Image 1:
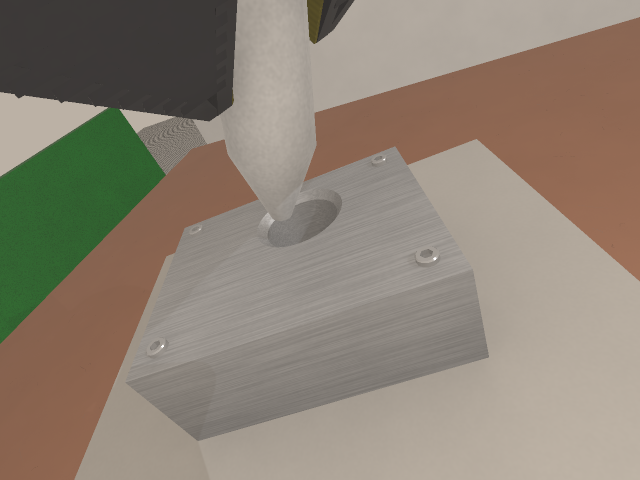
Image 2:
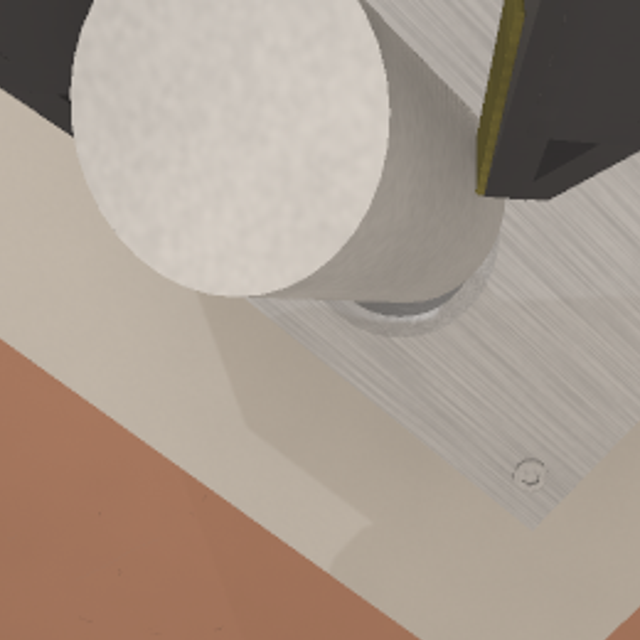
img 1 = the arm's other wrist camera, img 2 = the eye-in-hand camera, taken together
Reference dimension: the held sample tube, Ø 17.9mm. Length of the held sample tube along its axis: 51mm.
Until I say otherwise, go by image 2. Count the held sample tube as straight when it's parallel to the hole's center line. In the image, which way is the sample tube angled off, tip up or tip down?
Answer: Tip down
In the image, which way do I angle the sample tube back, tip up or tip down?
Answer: Tip up
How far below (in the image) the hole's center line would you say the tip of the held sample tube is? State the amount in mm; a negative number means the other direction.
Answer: -2.4
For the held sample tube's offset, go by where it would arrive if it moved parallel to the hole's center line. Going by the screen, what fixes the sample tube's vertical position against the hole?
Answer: Bring it lower
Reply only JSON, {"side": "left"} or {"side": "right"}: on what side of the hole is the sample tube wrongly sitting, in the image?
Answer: {"side": "right"}
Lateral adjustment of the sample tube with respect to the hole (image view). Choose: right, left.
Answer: Left
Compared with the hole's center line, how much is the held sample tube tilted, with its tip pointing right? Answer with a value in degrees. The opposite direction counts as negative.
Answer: 15
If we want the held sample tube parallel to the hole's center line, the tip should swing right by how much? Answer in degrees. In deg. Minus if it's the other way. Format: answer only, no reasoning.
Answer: -15
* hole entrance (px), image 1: [298, 215]
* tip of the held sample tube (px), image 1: [281, 215]
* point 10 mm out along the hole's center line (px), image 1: [281, 181]
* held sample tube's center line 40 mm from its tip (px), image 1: [253, 7]
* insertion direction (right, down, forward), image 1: [0.36, 0.74, 0.57]
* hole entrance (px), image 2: [398, 234]
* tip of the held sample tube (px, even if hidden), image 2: [446, 214]
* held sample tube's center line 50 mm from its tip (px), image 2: [237, 122]
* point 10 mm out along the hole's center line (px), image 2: [396, 245]
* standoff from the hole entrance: 4.6 mm
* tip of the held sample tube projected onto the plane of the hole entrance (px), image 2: [445, 210]
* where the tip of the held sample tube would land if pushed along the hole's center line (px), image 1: [290, 231]
